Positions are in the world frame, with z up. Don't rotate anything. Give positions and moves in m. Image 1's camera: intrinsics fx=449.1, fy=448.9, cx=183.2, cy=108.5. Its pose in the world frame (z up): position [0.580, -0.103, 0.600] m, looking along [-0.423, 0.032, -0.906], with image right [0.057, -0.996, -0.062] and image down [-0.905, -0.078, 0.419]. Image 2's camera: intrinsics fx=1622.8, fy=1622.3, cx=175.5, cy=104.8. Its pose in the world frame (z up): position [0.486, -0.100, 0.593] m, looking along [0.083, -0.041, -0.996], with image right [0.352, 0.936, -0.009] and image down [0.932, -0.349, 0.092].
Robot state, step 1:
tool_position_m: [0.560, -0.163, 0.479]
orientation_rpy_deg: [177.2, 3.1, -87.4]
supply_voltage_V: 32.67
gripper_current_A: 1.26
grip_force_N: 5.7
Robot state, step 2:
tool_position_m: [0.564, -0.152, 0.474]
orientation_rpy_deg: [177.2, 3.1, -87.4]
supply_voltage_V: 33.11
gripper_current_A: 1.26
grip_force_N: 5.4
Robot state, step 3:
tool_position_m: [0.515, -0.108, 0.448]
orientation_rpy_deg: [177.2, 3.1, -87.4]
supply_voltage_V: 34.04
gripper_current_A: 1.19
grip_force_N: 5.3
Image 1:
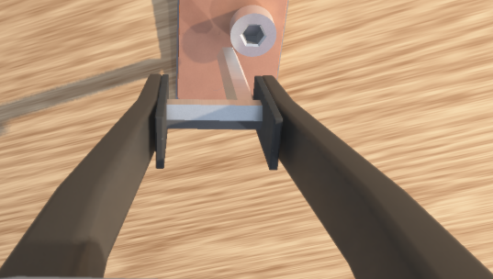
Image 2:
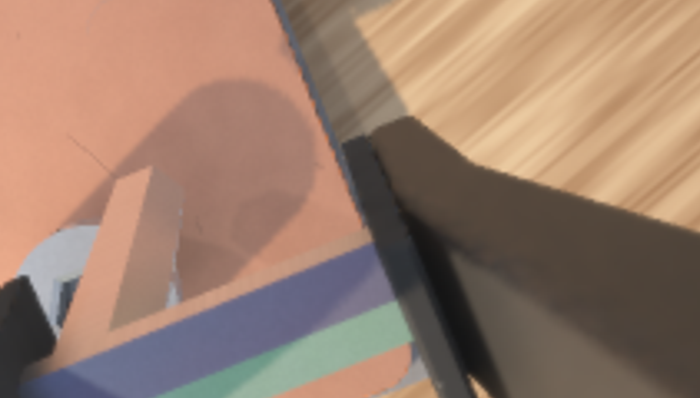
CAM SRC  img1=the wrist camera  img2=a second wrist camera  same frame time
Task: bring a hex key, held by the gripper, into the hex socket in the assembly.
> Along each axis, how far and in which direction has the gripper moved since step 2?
[-0.049, 0.044, -0.026]

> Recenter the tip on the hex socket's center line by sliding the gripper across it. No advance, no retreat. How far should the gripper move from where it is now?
[0.010, -0.012, 0.001]
